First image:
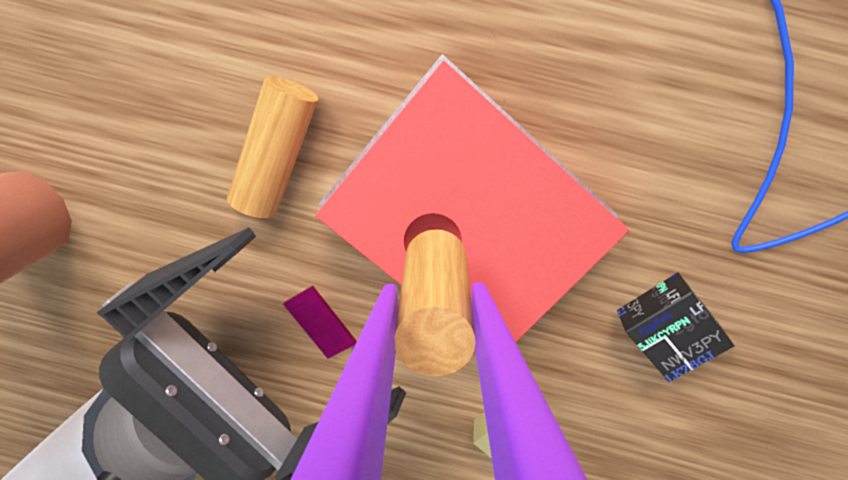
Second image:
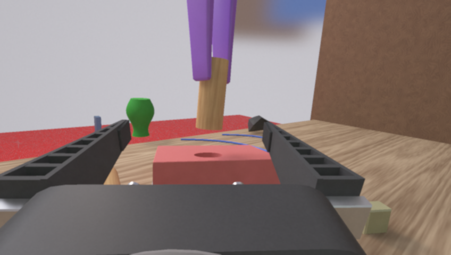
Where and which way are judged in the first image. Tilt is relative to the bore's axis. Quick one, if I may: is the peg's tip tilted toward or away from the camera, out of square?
Toward

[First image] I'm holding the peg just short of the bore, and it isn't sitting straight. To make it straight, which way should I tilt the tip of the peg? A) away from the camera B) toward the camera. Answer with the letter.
A

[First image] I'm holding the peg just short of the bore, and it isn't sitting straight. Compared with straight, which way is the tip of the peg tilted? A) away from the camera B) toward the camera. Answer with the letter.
B

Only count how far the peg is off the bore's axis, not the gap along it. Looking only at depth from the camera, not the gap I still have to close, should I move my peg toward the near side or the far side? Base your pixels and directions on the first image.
Toward the far side.

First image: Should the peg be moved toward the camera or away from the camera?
away from the camera

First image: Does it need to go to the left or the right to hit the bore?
left

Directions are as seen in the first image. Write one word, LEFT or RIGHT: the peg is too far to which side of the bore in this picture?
RIGHT

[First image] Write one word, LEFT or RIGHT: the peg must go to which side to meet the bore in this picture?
LEFT
